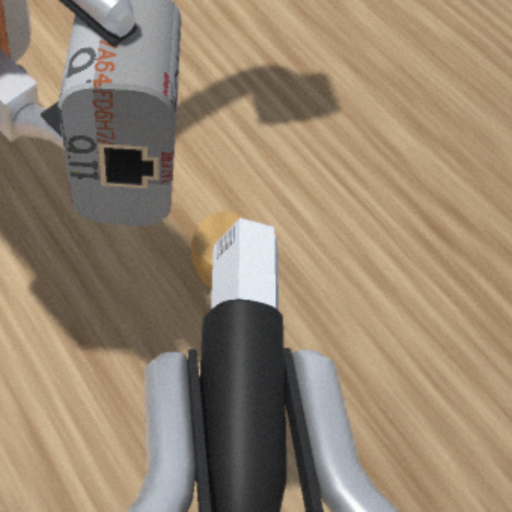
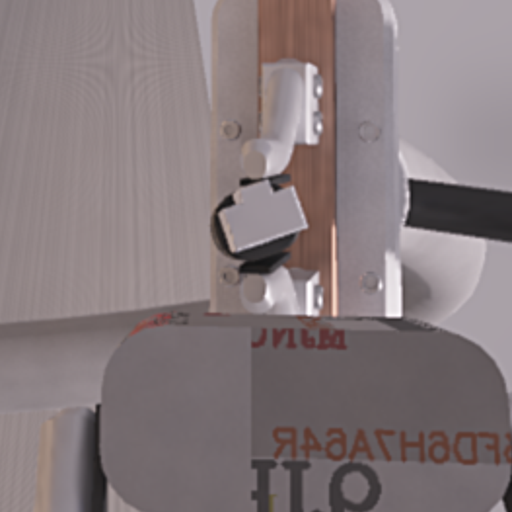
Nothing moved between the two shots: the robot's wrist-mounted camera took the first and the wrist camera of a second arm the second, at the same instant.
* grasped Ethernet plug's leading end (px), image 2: x=264, y=218
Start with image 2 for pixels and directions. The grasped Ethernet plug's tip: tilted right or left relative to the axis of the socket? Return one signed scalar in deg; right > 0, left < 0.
+1
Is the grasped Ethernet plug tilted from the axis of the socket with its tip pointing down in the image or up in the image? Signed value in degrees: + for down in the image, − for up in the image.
-1
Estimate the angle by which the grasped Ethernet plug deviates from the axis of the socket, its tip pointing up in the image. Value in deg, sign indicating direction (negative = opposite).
+1
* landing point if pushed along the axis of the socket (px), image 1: x=242, y=179
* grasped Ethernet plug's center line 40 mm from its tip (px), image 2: x=247, y=225
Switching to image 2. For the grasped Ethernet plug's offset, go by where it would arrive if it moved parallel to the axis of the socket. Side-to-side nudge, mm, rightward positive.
1.2 mm
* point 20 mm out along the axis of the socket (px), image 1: x=112, y=262
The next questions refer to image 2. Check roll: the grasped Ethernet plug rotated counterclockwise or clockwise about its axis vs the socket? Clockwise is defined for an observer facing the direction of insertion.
clockwise
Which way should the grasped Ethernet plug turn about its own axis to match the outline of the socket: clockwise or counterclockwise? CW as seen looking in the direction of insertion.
counterclockwise
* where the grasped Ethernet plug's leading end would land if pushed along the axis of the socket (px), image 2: x=269, y=216
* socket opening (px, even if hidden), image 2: x=282, y=384
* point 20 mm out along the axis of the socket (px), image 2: x=272, y=367
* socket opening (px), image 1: x=123, y=166
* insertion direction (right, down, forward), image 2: [-0.05, -0.20, -0.98]
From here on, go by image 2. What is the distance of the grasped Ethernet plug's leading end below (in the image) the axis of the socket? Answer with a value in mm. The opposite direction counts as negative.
-22.8
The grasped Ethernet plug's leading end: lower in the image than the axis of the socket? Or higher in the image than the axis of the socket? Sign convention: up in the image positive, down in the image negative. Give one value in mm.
+22.8
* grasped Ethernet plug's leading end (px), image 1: x=243, y=235
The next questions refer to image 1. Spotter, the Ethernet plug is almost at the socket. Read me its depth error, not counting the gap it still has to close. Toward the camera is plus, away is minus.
-1.7 mm
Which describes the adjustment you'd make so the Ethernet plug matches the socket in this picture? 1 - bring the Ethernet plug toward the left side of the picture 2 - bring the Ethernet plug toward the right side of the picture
1
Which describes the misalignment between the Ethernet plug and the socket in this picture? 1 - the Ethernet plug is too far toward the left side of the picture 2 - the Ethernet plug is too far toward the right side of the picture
2
